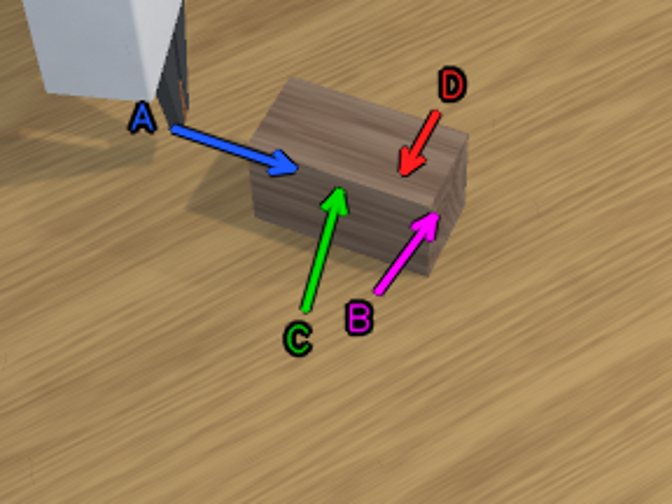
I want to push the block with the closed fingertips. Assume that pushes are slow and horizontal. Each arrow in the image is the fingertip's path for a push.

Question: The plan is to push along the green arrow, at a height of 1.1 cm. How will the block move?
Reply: It slides, and turns clockwise by about 35° (seen from above).
